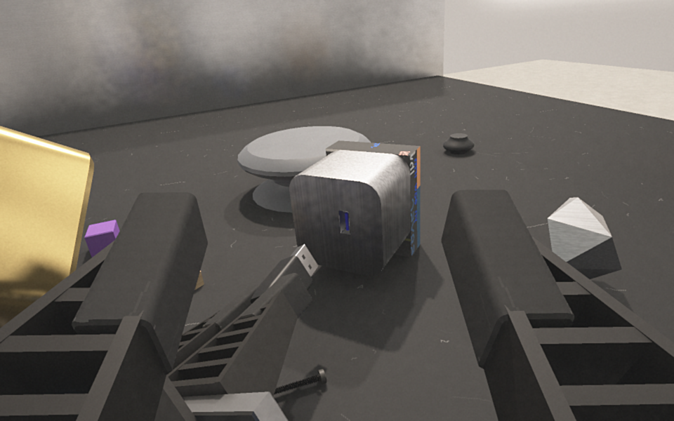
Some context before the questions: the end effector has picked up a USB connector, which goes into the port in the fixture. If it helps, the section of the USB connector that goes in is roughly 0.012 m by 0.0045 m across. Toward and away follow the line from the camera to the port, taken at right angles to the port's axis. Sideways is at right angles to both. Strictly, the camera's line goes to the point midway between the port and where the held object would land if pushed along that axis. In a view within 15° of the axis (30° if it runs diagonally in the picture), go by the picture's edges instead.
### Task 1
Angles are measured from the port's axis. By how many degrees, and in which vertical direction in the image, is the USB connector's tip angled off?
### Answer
6° up
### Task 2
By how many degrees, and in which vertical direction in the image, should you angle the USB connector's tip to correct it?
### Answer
6° down
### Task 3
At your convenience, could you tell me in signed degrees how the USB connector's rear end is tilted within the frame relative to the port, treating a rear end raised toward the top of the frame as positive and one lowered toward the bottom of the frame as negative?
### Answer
-6°
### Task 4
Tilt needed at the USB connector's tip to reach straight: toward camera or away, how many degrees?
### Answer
Toward, 6°
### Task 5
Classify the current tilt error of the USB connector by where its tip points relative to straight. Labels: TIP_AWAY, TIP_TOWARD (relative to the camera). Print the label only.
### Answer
TIP_AWAY
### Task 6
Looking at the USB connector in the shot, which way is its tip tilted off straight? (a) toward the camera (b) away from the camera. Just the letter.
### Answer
b
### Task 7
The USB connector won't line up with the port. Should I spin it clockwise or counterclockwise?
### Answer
Spin it 27° clockwise.
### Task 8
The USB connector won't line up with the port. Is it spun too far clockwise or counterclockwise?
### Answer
It's spun 27° too far counterclockwise.
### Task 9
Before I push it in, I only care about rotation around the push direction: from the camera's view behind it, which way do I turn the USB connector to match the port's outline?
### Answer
Clockwise
